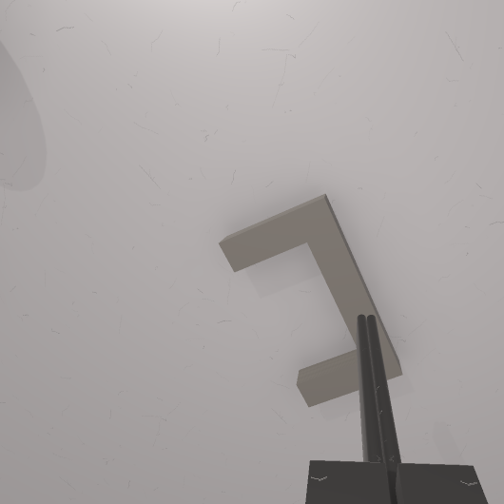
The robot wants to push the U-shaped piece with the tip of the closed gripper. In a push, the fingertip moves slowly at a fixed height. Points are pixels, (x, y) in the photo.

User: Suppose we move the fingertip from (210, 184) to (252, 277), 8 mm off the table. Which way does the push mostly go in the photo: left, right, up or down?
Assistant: down

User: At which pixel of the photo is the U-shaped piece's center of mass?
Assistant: (330, 301)

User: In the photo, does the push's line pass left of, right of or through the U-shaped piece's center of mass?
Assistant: Left of it

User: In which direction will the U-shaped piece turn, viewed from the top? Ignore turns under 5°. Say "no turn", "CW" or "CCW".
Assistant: CCW
